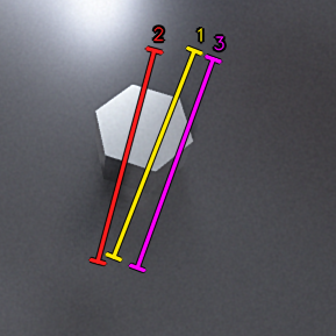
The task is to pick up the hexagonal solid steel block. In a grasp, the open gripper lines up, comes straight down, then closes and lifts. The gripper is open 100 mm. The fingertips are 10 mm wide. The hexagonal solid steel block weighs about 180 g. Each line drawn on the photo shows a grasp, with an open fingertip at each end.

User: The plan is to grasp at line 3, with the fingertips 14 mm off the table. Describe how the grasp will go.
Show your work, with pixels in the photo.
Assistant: Open fingertips: (137, 267) and (213, 59)
Way in: clear.
The fingers overlap it by 9 mm from their tips.
They meet a corner or a slope.
That's too steep for friction to hold.
Answer: It slips out as the fingers close.
